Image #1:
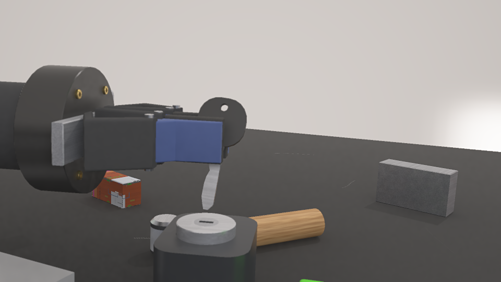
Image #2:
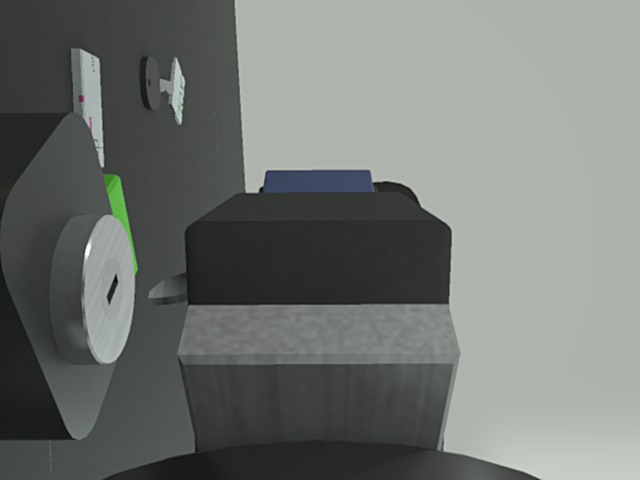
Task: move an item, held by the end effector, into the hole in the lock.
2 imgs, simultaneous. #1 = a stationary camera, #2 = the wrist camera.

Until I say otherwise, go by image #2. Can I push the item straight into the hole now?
No. Tilt the item's back end 17° down in the image and 9° away from the camera, pivoting on its tip. Move the item 2 mm up in the image and 2 mm toward the camera. Then push it straight in.
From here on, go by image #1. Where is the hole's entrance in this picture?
(206, 222)
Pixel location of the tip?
(205, 209)
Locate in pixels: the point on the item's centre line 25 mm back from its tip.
(214, 162)
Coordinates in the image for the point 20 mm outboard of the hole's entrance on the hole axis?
(207, 185)
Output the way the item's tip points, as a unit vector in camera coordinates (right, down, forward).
[-0.17, 0.97, -0.15]
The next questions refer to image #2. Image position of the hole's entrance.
(112, 289)
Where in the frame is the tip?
(151, 298)
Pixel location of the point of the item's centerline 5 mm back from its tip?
(172, 291)
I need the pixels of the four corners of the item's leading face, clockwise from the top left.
(149, 291), (154, 298), (153, 305), (148, 298)
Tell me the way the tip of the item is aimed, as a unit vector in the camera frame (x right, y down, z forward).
[-0.94, 0.32, 0.11]
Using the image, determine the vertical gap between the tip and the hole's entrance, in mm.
8
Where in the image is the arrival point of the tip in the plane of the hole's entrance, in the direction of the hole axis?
(115, 298)
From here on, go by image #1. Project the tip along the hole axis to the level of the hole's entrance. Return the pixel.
(205, 223)
